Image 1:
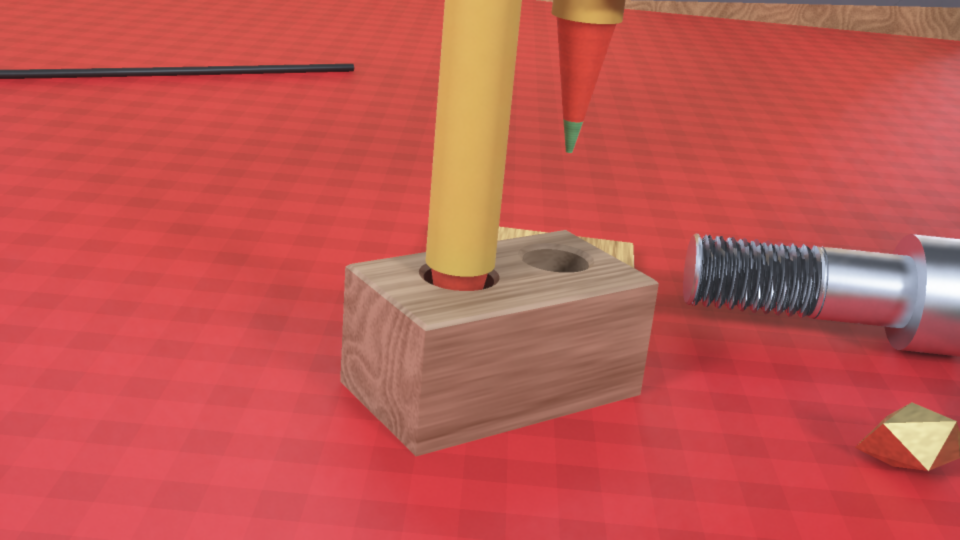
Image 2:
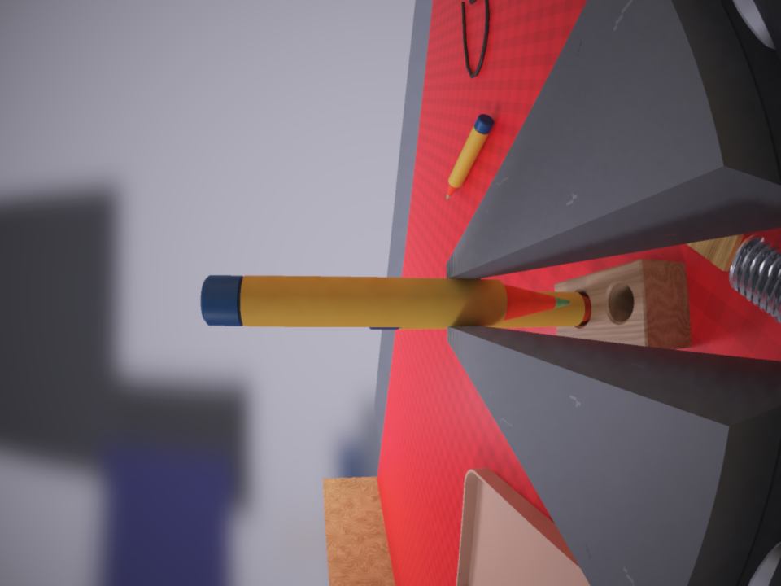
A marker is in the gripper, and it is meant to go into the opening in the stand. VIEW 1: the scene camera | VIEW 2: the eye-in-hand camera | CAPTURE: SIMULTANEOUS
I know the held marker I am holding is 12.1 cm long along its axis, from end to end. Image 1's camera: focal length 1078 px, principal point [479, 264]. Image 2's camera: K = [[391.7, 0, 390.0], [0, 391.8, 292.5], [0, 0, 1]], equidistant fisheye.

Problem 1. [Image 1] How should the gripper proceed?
It's lined up and straight, so guide it straight in.

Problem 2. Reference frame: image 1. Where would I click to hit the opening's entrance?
[556, 257]

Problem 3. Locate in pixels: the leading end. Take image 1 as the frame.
[569, 152]

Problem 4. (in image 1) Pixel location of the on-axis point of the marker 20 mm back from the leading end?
[580, 63]

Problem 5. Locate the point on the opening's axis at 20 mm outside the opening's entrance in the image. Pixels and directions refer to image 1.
[566, 175]

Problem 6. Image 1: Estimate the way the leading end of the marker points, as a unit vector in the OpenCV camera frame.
[-0.10, 0.92, 0.38]

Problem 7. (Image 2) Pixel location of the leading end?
[569, 302]

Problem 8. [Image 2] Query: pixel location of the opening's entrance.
[618, 302]

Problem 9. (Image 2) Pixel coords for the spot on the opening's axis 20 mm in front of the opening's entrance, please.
[580, 302]

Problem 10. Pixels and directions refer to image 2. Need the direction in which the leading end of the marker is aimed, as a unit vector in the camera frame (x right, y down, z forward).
[0.98, 0.01, 0.18]

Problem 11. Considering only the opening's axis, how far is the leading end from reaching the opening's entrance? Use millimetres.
25.4 mm

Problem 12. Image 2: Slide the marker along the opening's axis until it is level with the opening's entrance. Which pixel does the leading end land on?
[618, 302]

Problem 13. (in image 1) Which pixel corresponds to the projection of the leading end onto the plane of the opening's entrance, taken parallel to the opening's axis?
[555, 257]
